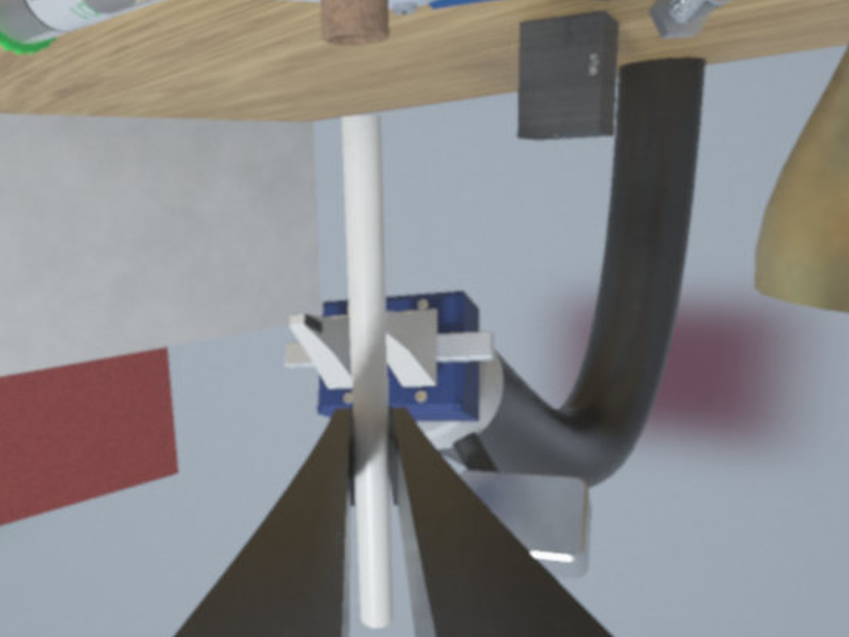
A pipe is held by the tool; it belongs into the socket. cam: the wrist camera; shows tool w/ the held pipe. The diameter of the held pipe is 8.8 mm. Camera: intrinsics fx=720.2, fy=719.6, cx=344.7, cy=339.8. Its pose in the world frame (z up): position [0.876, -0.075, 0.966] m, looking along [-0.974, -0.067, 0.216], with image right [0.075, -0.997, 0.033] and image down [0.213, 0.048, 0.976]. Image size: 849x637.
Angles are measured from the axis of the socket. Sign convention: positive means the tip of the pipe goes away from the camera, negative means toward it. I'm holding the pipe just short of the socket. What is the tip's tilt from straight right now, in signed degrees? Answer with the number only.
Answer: -3
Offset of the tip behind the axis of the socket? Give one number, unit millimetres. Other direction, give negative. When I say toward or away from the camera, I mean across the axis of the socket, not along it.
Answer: -1
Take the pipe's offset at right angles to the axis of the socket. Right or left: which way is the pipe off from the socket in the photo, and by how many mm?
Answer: Right, 1 mm
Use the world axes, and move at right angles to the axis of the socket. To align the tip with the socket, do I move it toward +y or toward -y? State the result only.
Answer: +y
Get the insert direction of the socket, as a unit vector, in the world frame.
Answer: [0.00, 0.00, -1.00]
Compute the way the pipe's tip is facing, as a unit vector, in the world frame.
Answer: [0.05, 0.01, -1.00]
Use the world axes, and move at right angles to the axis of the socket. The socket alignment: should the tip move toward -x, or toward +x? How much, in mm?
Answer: 1 mm -x
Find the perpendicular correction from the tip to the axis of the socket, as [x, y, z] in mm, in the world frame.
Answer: [-0.8, 0.8, 0.0]
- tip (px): (361, 116)
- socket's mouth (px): (355, 39)
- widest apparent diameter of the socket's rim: 46 px
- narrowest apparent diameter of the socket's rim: 9 px
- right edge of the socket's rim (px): (378, 38)
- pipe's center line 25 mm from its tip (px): (365, 228)
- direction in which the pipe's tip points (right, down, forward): [-0.04, -0.96, -0.27]
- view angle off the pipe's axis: 88°
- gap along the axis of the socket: 16 mm
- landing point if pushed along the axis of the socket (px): (359, 38)
